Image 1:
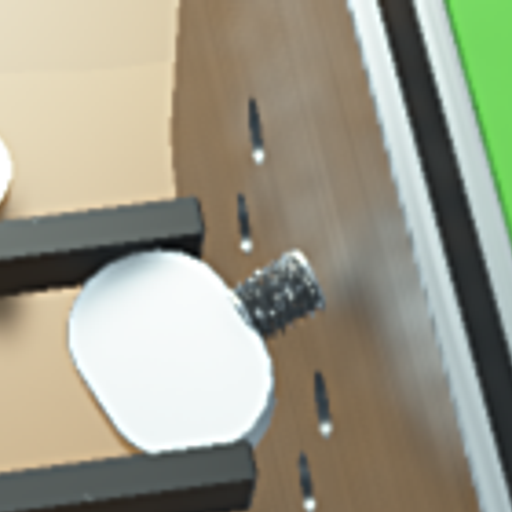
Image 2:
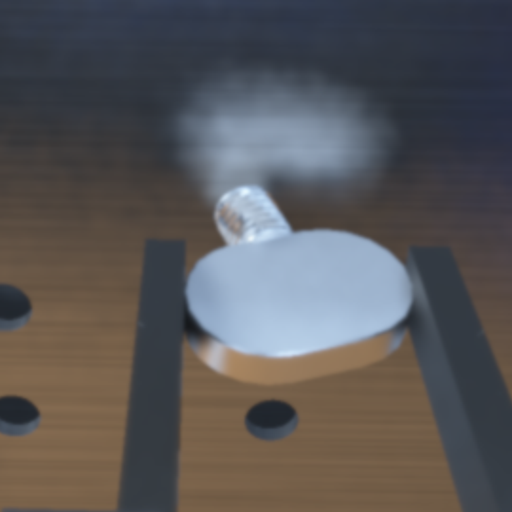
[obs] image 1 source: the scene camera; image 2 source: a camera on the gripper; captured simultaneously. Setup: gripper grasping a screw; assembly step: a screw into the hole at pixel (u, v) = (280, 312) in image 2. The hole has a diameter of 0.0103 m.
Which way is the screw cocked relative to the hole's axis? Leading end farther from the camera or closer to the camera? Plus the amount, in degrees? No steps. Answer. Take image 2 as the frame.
13 deg closer

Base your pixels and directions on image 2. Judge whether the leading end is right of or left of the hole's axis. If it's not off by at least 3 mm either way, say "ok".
left

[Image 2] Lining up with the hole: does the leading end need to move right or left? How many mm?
5 mm right

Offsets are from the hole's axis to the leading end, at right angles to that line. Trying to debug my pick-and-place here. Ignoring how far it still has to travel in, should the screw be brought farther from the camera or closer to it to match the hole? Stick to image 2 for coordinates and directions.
Farther

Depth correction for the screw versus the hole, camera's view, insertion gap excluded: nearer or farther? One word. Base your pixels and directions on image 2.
farther

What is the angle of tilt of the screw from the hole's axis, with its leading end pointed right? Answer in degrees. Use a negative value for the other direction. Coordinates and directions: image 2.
-17

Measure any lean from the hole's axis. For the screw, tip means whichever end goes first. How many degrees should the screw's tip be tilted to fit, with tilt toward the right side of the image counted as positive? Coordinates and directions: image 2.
17°
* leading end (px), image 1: (309,279)
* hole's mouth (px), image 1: (322,404)
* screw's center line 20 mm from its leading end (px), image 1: (188,352)
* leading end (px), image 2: (242,208)
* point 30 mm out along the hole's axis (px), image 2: (295,425)
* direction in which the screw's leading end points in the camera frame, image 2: [-0.32, -0.66, 0.68]
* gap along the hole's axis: 2 mm
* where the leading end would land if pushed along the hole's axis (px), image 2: (241,201)
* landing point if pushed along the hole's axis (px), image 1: (326,276)

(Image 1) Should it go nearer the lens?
No

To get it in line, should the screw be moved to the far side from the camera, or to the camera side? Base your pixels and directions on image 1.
To the far side from the camera, 15 mm.
